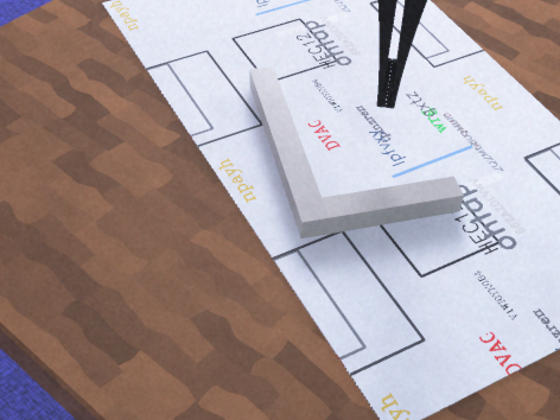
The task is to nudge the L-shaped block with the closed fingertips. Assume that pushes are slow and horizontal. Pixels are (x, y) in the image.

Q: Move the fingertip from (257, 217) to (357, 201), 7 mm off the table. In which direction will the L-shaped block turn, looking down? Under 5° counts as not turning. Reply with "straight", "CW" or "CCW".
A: CCW
